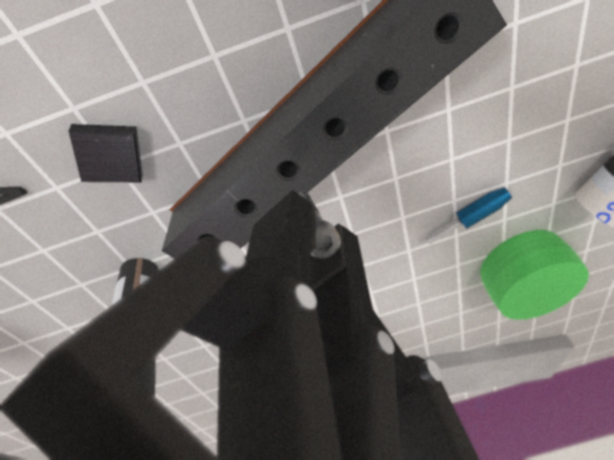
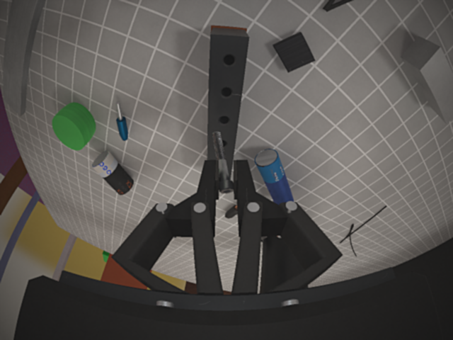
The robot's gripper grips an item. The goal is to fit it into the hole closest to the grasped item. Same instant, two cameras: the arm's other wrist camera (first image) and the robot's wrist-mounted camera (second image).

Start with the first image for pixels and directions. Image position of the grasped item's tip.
(302, 199)

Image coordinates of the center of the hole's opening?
(288, 170)

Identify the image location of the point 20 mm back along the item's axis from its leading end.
(312, 220)

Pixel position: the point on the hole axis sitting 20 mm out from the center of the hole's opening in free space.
(291, 206)

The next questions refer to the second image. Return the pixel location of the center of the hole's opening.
(224, 120)

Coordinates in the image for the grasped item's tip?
(216, 133)

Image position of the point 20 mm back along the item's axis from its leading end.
(221, 163)

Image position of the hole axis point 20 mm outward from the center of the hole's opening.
(224, 140)

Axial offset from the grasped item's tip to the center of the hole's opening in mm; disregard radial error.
13 mm

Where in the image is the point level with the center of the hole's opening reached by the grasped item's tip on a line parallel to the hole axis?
(217, 121)

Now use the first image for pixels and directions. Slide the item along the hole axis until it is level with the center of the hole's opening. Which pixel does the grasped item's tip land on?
(300, 177)

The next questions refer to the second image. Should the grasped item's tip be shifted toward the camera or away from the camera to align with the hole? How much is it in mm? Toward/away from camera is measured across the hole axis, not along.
1 mm toward

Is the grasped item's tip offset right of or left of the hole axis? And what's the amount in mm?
5 mm left

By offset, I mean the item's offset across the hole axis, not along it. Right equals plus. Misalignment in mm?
-5 mm

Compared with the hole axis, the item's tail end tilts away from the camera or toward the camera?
Away

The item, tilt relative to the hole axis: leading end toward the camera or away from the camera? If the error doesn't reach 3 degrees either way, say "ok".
Toward

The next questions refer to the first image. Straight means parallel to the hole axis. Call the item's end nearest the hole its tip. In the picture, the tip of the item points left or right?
left
